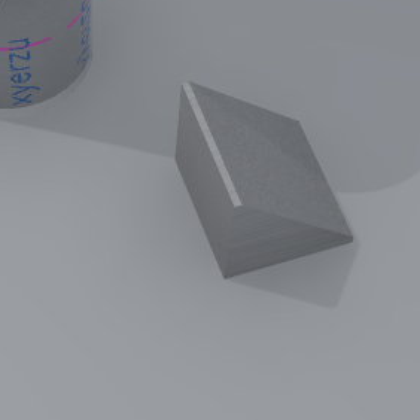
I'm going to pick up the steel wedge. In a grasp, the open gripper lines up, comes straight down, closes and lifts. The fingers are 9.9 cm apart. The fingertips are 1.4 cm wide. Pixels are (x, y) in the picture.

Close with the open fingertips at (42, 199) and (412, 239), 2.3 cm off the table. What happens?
It swings in the fingers, since they grip too far from its center of mass.
